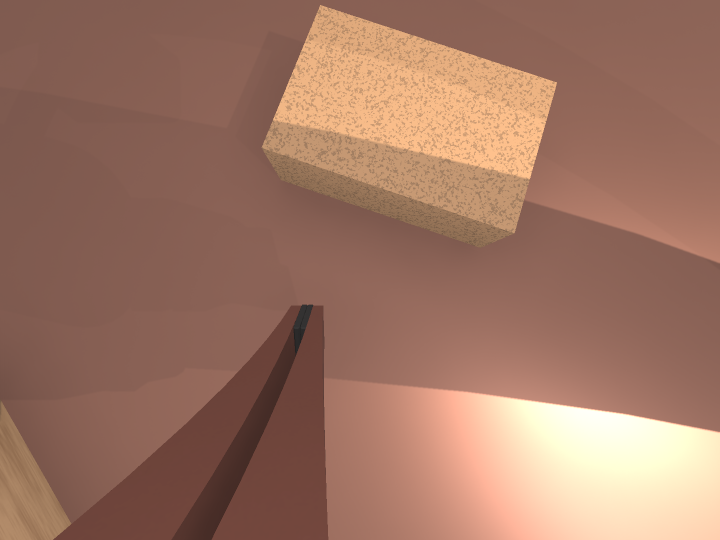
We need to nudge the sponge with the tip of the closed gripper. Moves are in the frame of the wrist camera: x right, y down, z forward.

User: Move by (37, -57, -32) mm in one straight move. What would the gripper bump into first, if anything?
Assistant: Nothing

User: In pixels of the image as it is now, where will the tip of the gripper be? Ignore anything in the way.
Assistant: (409, 154)

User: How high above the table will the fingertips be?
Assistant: 61 mm
